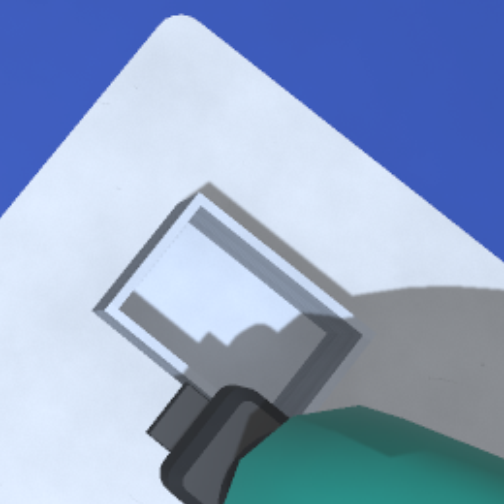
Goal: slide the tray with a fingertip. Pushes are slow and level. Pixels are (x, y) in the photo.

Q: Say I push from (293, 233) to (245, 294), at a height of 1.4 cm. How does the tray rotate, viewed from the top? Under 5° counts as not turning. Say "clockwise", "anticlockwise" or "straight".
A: straight
